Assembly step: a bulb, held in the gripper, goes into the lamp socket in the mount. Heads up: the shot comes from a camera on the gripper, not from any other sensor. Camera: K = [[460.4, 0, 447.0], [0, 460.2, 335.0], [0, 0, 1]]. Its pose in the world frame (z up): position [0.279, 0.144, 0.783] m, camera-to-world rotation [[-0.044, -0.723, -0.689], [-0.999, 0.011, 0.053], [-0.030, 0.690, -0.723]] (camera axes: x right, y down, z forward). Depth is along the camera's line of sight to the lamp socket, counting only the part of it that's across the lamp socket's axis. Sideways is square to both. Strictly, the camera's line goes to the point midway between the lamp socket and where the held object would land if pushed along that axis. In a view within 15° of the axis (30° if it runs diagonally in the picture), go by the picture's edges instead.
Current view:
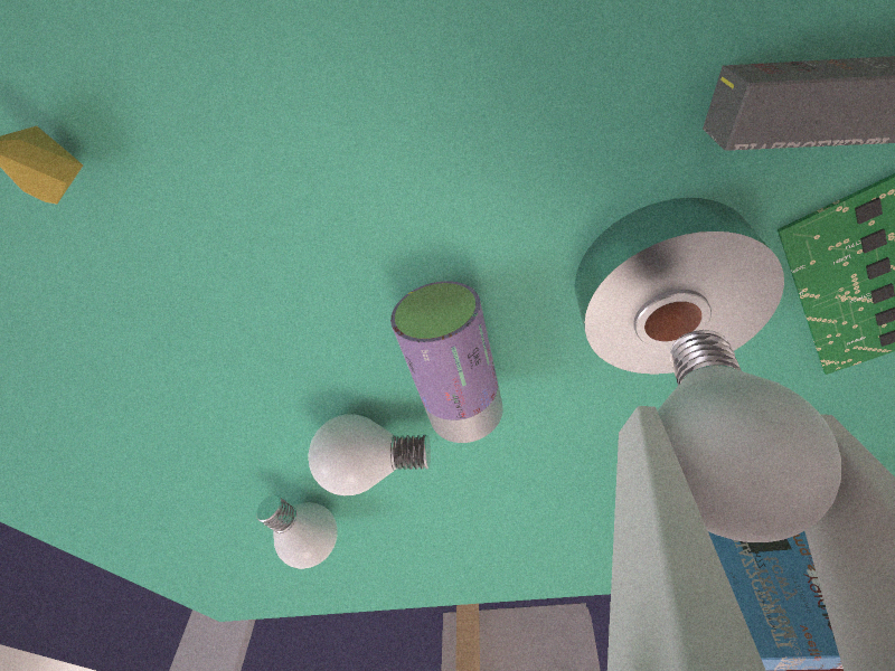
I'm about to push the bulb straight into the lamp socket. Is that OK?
Not yet. Tilt the bulb's tail end 5° right and 10° farther from the camera, pivoting on its leading end. Shift the bulb 3.2 mm left and 2.7 mm farther from the camera. Then slide it straight in.

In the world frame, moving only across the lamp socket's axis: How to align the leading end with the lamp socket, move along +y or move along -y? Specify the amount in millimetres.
+y, 1.2 mm

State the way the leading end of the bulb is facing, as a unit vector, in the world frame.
[-0.09, -0.16, -0.98]

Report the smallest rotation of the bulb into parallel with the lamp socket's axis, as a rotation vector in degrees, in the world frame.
[9, -5, 0]

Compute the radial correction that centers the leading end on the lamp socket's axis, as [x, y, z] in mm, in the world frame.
[-4.0, 1.2, 0.0]

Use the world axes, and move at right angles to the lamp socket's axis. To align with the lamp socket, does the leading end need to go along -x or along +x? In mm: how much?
-x, 4.0 mm
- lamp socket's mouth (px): (672, 322)
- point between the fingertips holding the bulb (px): (719, 421)
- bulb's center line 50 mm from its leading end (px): (749, 492)
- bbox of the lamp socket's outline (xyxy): [644, 301, 702, 341]
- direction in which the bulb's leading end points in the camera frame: [0.19, -0.61, 0.77]
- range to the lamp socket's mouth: 17.4 cm
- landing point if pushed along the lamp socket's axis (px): (680, 313)
